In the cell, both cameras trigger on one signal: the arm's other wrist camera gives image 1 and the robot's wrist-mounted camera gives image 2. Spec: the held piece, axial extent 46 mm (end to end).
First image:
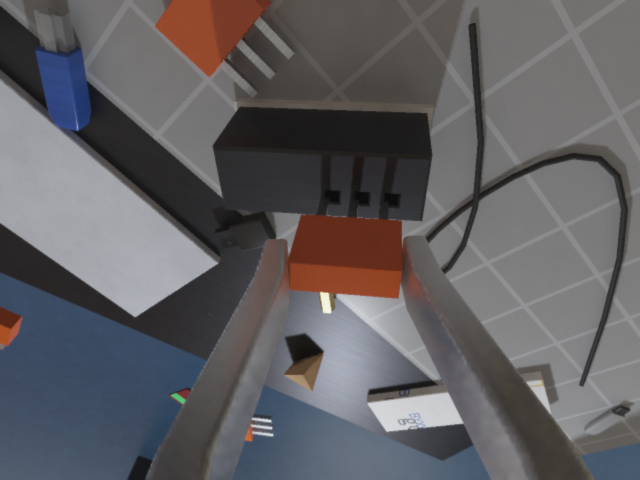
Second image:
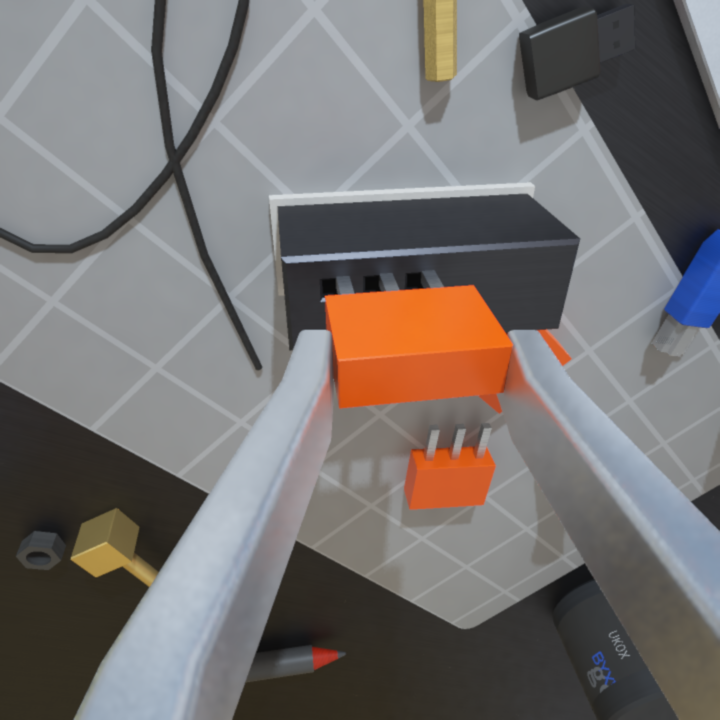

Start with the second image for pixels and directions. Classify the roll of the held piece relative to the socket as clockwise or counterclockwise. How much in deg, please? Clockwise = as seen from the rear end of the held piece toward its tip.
0°
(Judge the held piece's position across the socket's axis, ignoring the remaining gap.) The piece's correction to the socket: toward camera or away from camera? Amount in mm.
Away from camera, 1 mm.
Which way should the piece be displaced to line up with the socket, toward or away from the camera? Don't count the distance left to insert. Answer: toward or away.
away
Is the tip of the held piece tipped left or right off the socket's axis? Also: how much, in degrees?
0°
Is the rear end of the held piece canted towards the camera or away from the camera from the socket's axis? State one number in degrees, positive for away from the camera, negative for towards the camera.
0
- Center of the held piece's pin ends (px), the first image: [354, 203]
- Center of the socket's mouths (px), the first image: [361, 198]
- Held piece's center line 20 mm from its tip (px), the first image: [350, 233]
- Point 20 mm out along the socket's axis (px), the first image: [358, 228]
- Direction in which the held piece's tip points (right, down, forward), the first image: [0.13, -0.64, 0.76]
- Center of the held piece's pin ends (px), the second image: [385, 279]
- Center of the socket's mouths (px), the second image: [375, 286]
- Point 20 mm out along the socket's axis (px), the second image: [388, 323]
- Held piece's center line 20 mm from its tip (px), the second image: [400, 315]
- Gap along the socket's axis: 0 mm
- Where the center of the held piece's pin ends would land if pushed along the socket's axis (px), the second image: [385, 278]
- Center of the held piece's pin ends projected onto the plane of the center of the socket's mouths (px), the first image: [354, 203]
